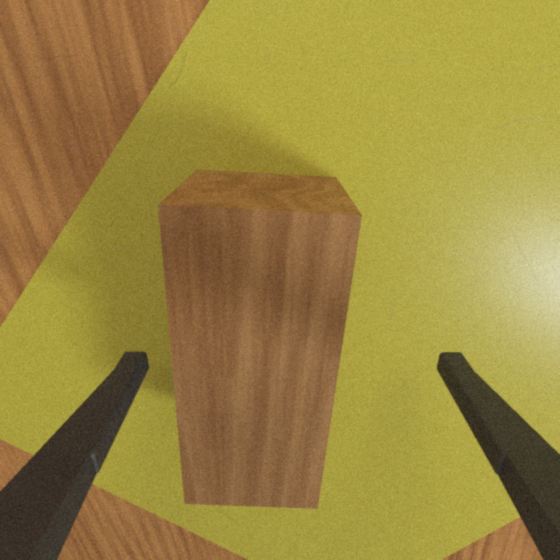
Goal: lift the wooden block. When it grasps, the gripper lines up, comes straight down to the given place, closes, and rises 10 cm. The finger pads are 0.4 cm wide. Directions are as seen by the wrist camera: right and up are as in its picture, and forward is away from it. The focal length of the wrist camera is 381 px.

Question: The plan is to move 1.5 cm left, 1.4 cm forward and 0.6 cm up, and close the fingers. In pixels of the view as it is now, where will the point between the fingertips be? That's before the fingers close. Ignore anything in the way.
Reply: (248, 334)

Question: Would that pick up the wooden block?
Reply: Yes.

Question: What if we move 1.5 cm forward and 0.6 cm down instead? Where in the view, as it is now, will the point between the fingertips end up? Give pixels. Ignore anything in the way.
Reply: (291, 369)

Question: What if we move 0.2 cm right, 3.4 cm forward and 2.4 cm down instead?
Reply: (294, 400)
